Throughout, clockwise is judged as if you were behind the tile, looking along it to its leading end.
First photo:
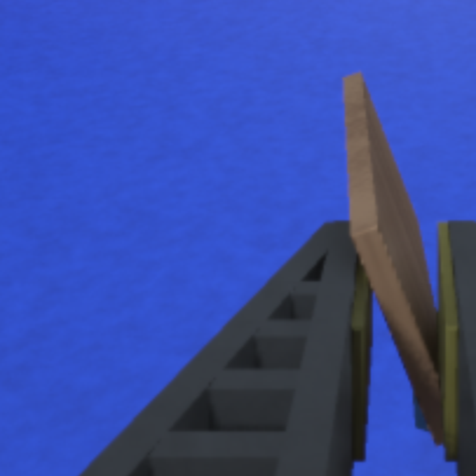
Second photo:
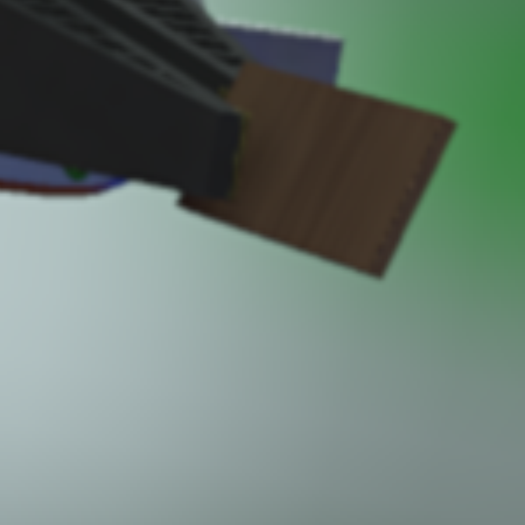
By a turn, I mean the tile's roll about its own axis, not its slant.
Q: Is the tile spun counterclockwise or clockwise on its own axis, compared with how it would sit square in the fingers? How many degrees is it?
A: 20 degrees counterclockwise
